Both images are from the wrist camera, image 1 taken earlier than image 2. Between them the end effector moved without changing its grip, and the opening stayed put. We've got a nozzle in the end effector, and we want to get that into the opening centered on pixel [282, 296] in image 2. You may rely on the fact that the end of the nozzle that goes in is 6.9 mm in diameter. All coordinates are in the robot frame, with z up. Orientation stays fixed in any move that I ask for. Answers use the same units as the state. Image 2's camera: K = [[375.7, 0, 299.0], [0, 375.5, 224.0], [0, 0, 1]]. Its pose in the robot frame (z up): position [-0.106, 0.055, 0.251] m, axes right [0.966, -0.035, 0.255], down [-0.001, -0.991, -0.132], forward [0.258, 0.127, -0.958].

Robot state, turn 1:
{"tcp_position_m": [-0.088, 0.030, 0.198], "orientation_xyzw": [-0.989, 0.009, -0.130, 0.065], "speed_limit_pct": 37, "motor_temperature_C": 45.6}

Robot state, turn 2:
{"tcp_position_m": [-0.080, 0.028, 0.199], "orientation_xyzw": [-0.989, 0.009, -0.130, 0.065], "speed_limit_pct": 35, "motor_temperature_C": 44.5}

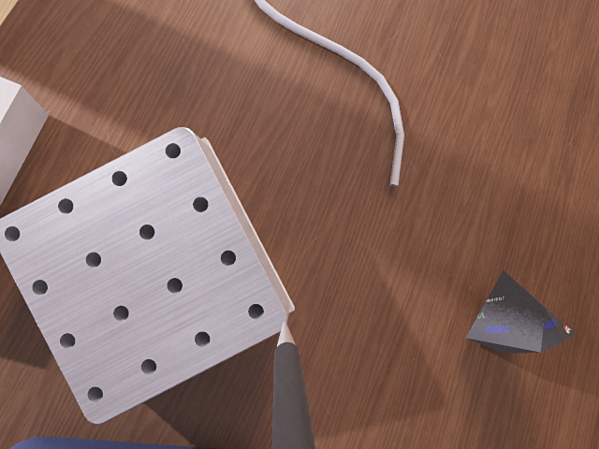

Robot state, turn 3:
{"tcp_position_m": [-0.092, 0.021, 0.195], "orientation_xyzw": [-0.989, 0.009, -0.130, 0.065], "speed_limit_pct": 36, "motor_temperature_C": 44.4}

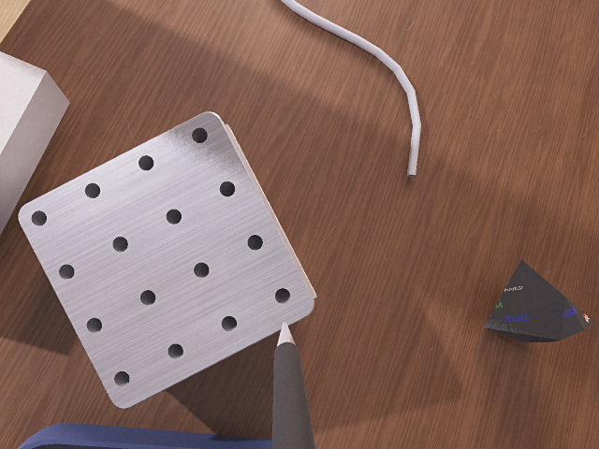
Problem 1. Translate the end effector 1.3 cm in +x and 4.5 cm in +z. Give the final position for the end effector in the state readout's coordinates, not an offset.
[-0.079, 0.021, 0.240]

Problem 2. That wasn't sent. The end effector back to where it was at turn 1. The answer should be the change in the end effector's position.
[0.004, 0.009, 0.003]
